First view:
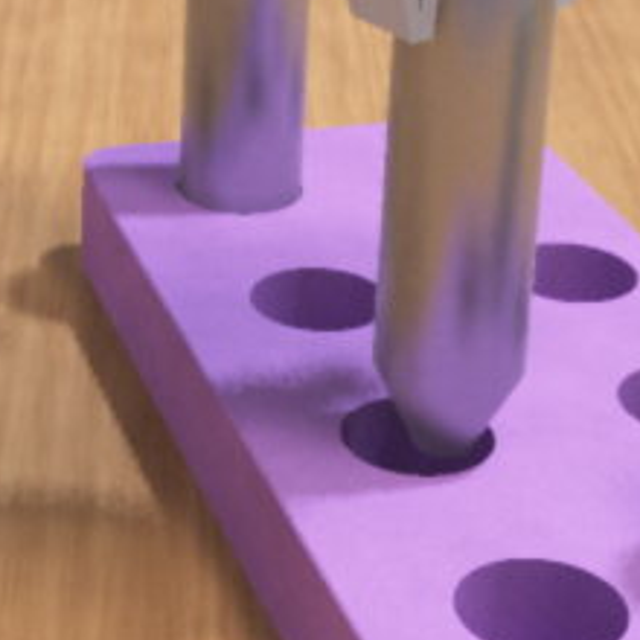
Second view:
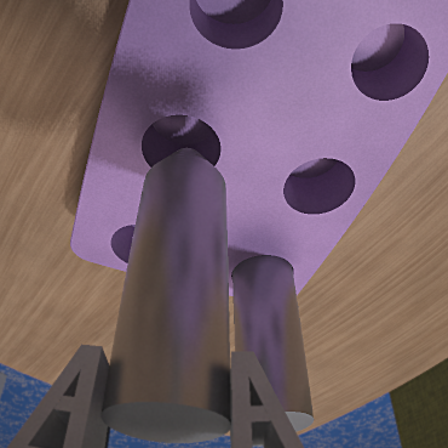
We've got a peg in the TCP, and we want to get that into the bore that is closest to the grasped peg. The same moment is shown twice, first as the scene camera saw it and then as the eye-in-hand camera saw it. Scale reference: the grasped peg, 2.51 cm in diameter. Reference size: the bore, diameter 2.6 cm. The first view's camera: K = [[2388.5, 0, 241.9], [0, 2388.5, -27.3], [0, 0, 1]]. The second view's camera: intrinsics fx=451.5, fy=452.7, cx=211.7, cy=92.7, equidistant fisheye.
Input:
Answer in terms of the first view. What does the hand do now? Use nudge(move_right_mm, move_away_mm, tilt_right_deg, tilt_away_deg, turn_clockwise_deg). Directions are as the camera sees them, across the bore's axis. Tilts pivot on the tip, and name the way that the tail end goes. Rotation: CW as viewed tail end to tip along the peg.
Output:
nudge(-4.2, 1.7, 0, 0, 0)
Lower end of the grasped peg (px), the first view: (442, 442)
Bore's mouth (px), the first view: (417, 435)
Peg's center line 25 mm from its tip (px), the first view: (452, 306)
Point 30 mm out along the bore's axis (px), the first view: (429, 272)
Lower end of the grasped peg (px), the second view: (187, 159)
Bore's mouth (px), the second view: (180, 149)
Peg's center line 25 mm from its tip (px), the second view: (182, 211)
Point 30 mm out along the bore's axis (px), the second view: (173, 213)
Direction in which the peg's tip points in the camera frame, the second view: [0.01, -0.48, 0.88]
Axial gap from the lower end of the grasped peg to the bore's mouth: 0.1 mm
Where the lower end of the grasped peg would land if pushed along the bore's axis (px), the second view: (187, 159)
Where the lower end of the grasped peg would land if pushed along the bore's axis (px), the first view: (442, 442)
